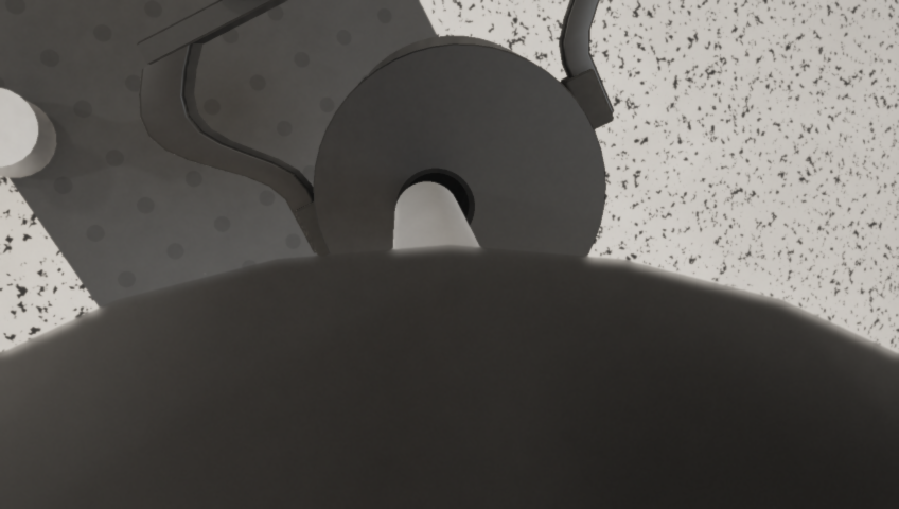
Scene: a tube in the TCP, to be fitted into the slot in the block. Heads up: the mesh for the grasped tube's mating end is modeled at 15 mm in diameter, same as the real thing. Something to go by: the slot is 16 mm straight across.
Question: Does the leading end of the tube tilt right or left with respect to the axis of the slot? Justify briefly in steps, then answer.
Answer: Leading end at (426, 212)
30 mm back along its center line: (431, 235)
If it were straight, that would be at (426, 250)
The difference has a component of 5.7 px right
At about 5.03 px/mm, that's 5.7 / 5.03 = 1.1 mm
Its rear end leans asin(1.1 / 30) = 2° that way, so its leading end points left
Final answer: Left

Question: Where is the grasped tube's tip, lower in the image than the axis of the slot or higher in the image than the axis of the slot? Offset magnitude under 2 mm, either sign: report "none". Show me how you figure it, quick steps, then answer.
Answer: Leading end at (426, 212), slot at (435, 207)
Gap along the axis ≈ 1.4 mm
Pushed straight in, it lands at (426, 211)
Its miss has a component of 4.4 px down in the image
Scale that way ≈ 4.09 px/mm
Offset = 4.4 / 4.09 = 1.1 mm
Final answer: none

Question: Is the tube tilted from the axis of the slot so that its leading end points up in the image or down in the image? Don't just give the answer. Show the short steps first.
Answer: Leading end at (426, 212)
30 mm back along its center line: (431, 235)
If it were straight, that would be at (426, 250)
The difference has a component of 14.8 px up in the image
At about 4.82 px/mm, that's 14.8 / 4.82 = 3.1 mm
Its rear end leans asin(3.1 / 30) = 6° that way, so its leading end points down in the image
Final answer: Down

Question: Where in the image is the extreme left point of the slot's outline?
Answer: (401, 207)
